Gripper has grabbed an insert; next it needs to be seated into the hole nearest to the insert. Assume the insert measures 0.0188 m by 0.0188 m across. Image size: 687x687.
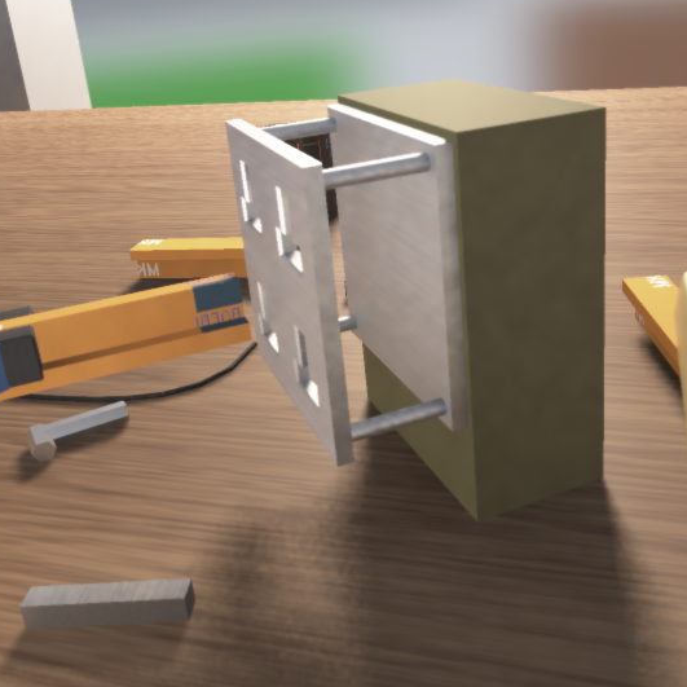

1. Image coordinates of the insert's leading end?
[240, 302]
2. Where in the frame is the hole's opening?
[265, 316]
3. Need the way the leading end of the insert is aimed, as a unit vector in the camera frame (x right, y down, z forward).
[0.92, -0.20, 0.35]
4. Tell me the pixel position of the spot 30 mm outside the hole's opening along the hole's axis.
[172, 338]
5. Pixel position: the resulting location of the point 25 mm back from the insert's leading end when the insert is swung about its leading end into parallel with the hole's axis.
[161, 320]
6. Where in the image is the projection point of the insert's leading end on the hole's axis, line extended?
[243, 321]
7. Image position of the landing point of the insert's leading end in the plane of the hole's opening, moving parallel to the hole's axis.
[262, 297]
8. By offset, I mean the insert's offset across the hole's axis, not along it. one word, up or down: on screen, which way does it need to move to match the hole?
down
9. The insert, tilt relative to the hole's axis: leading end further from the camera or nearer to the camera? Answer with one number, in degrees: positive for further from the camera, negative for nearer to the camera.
0
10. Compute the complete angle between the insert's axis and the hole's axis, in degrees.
0
